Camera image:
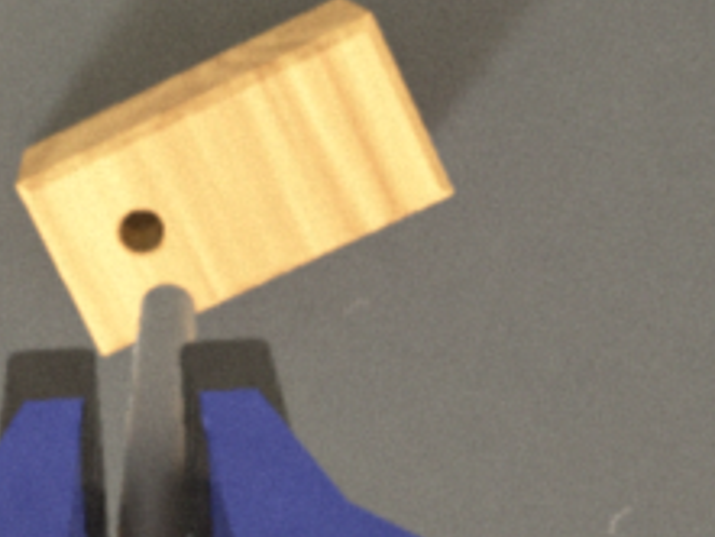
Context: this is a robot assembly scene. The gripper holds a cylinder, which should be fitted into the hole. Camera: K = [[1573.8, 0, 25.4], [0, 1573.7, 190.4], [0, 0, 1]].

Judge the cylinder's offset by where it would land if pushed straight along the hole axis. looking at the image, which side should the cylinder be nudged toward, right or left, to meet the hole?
left
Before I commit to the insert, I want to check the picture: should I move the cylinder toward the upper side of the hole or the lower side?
Move it toward the lower side in the picture.
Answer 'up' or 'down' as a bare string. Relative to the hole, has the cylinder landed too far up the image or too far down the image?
up
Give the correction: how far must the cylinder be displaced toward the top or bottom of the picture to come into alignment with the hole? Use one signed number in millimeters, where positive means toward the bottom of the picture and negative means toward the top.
+4.0 mm
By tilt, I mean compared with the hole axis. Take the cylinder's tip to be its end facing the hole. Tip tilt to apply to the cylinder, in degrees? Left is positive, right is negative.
+4°
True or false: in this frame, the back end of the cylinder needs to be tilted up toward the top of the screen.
True
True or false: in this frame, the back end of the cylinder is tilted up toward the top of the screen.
False
